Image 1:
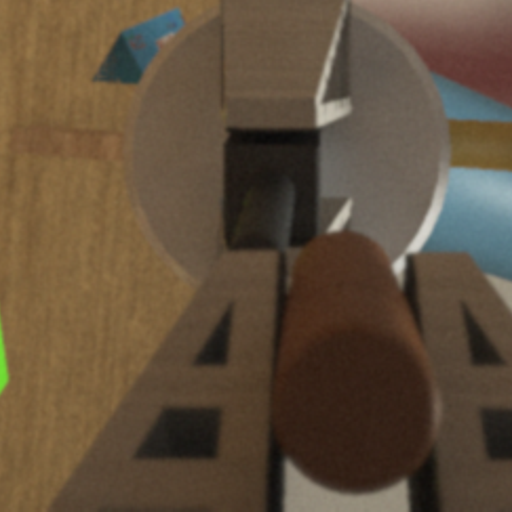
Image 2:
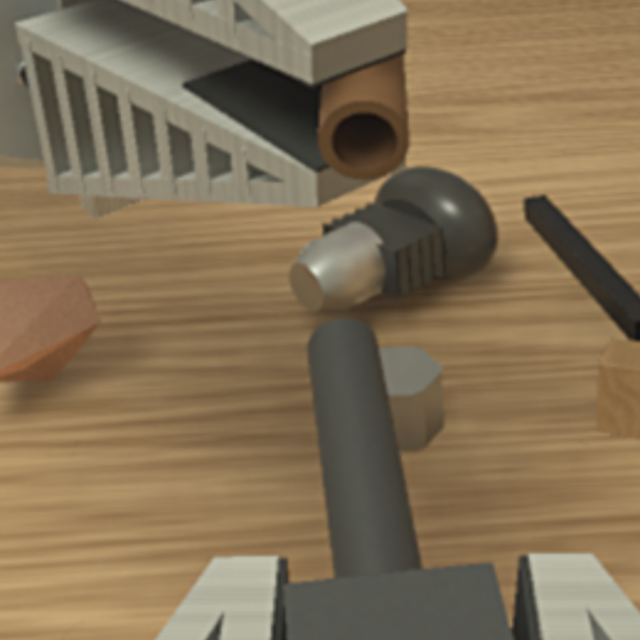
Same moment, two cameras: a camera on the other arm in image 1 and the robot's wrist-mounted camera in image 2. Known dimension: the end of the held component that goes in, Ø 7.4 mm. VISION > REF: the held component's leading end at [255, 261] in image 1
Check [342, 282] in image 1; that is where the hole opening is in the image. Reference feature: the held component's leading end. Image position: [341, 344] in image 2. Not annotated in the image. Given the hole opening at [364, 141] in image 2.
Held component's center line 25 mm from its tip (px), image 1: [267, 210]
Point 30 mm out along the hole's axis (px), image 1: [337, 234]
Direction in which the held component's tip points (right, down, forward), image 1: [-0.01, 0.05, -1.00]
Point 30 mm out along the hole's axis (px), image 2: [364, 299]
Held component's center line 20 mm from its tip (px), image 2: [364, 484]
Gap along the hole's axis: 24.1 mm
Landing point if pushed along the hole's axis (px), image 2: [345, 216]
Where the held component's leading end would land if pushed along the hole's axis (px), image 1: [239, 307]
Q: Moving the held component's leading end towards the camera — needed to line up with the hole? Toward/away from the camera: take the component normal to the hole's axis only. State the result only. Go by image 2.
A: Yes
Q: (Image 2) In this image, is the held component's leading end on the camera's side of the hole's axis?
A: No
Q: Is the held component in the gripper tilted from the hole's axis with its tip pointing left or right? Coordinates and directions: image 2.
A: Left
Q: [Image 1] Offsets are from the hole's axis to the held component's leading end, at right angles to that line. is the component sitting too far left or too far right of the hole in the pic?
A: too far left
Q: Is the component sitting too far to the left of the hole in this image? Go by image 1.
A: Yes
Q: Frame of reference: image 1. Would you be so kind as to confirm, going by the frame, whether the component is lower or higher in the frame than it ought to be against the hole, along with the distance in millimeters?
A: Lower, 2.4 mm
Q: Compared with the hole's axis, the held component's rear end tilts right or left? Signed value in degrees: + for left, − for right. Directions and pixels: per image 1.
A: -0.3
